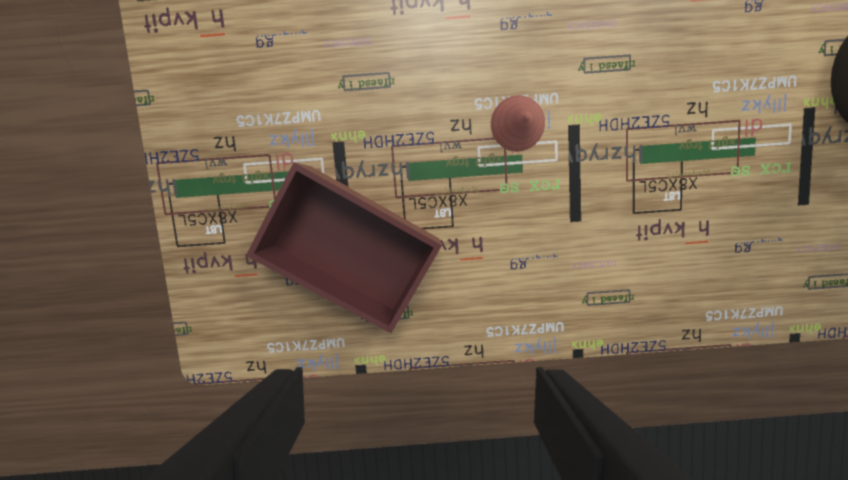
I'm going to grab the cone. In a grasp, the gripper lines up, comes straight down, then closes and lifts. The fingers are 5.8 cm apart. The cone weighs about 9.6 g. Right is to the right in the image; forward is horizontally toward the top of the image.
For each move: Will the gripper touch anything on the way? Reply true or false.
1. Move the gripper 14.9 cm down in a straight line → false
